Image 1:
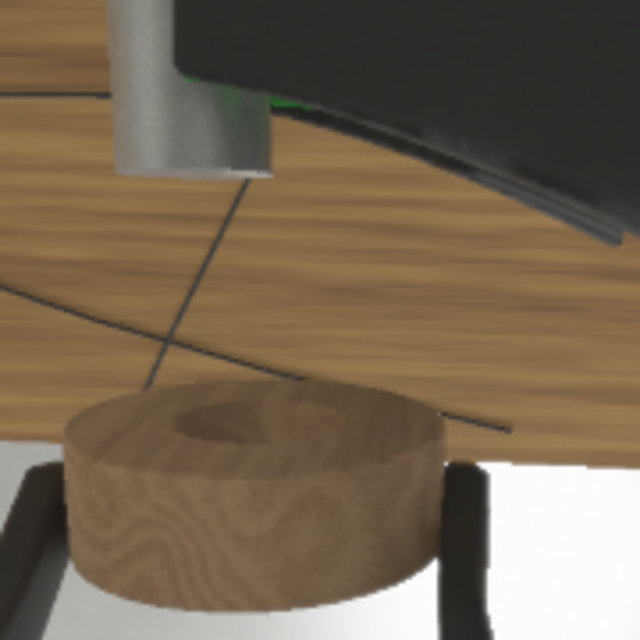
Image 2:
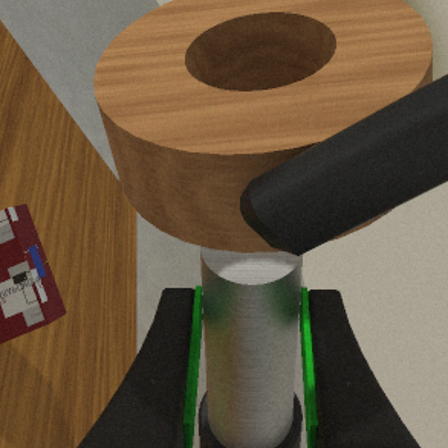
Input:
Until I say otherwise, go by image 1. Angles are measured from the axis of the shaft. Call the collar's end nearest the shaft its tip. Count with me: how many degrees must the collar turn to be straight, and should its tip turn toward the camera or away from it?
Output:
7.9 degrees, away from the camera.

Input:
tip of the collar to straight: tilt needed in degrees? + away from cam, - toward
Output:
+7.9°

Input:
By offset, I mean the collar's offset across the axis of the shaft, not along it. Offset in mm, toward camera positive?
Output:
3.6 mm

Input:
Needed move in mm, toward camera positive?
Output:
-3.6 mm

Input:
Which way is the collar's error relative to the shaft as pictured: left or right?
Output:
Right
